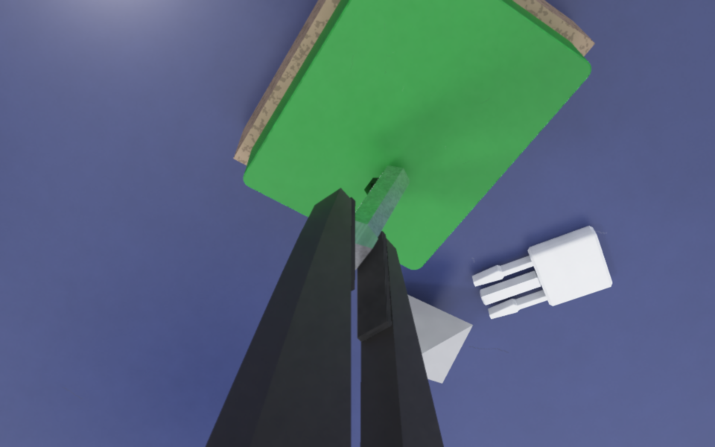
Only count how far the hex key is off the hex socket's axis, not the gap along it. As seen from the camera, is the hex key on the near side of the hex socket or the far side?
near
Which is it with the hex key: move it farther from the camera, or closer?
Move it farther from the camera, 4.2 mm.
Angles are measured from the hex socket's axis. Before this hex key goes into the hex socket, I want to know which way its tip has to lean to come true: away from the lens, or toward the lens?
Toward the lens
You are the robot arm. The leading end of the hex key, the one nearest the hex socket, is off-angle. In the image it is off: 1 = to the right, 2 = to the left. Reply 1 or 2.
1
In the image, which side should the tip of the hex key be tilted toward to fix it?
Left
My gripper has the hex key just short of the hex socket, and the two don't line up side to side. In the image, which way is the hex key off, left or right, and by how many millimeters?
Right, 4.4 mm
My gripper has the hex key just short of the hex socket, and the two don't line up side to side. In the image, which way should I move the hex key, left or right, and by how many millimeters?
Left, 4.4 mm
